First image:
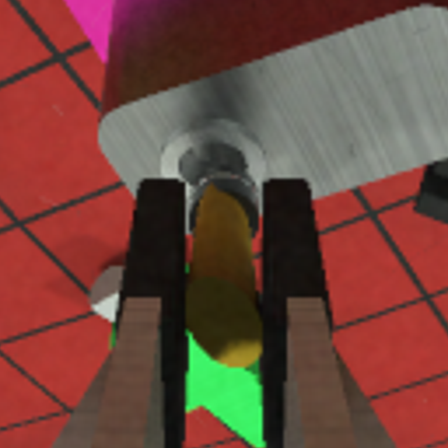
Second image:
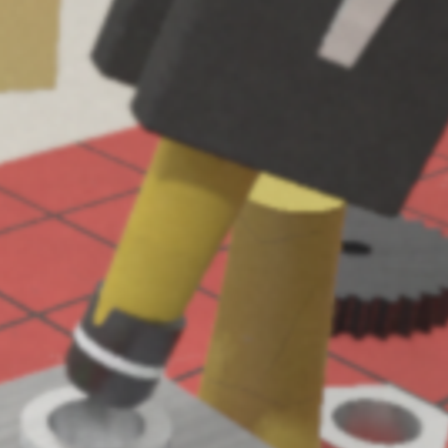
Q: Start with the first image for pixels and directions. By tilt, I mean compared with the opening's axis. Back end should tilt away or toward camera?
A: away
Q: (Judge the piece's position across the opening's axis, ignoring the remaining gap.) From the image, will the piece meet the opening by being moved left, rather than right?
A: Yes
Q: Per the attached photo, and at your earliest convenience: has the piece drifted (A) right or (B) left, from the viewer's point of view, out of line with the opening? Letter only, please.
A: A
